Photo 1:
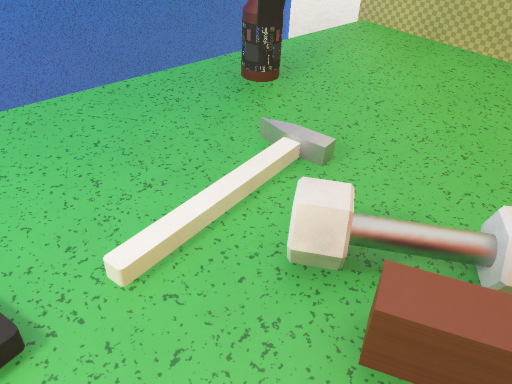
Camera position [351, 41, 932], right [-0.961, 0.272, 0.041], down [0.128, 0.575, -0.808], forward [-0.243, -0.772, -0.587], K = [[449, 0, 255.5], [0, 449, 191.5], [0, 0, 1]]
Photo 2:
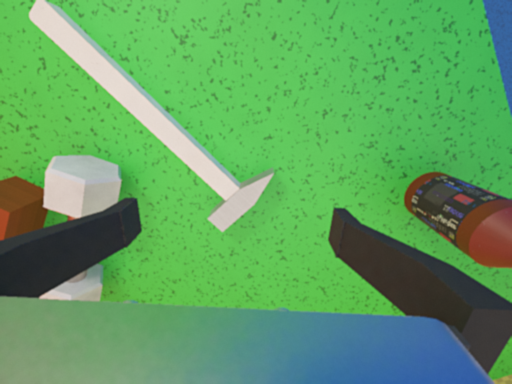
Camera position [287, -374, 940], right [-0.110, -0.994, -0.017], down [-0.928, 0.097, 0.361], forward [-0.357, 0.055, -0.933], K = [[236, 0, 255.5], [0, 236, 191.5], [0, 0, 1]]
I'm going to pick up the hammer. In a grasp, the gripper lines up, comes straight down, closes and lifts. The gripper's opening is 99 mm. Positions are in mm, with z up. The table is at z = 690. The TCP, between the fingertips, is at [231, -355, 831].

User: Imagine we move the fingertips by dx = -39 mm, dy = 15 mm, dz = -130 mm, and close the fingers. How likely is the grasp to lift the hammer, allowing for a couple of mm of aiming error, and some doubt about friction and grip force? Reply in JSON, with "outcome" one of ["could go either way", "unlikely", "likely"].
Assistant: {"outcome": "likely"}
